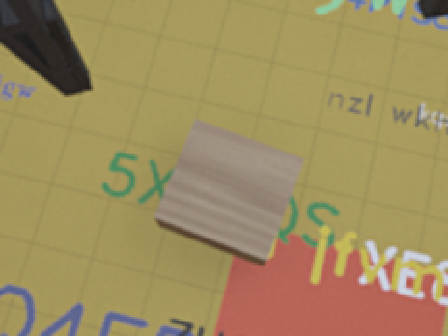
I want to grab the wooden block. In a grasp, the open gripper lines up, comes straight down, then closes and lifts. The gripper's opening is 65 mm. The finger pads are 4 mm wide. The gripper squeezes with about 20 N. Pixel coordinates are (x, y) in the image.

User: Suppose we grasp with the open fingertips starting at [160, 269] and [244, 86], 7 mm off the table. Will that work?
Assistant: Yes.
